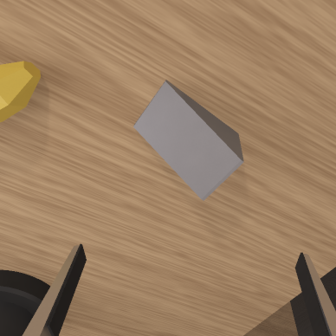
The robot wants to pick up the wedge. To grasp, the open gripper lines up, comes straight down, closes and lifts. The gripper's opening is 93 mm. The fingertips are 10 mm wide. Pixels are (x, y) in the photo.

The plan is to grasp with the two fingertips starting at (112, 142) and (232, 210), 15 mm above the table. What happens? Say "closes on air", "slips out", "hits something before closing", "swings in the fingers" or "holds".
closes on air
